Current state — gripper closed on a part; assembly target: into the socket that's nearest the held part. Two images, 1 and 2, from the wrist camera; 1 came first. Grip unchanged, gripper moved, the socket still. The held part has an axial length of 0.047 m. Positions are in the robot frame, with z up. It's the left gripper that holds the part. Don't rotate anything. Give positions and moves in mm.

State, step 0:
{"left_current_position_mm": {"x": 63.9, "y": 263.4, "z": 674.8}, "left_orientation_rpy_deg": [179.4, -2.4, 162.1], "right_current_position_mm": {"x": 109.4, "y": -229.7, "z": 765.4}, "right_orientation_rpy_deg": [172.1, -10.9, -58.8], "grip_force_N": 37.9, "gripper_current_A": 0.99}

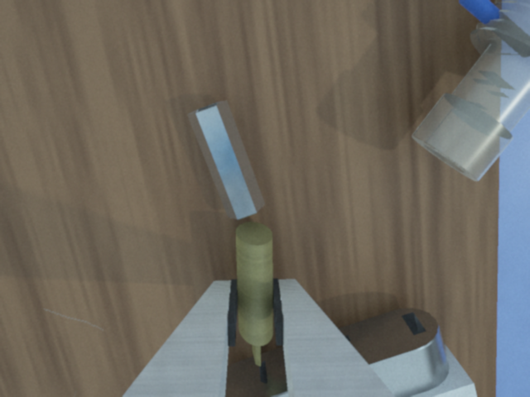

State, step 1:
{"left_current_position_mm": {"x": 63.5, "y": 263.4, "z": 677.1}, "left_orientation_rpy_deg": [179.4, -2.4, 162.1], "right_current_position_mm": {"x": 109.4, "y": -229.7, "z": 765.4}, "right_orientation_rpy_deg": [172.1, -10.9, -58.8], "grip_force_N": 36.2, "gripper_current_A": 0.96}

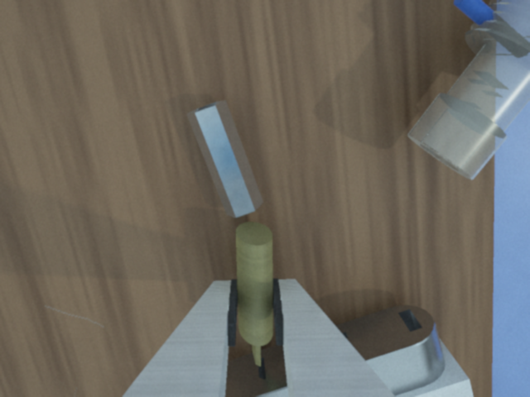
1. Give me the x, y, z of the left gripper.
{"x": 63.5, "y": 263.4, "z": 677.1}
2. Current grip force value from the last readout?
36.2 N
